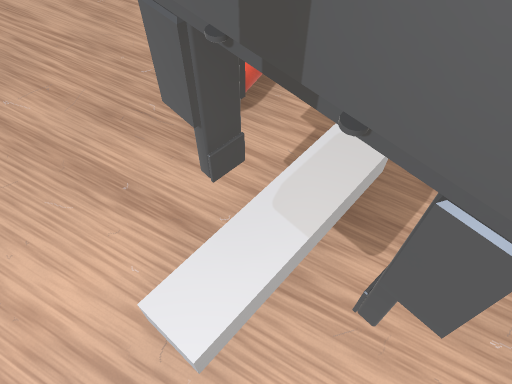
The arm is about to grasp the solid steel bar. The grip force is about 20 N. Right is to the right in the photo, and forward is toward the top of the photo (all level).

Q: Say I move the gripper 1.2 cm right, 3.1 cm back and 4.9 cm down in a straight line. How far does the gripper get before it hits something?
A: About 3.3 cm
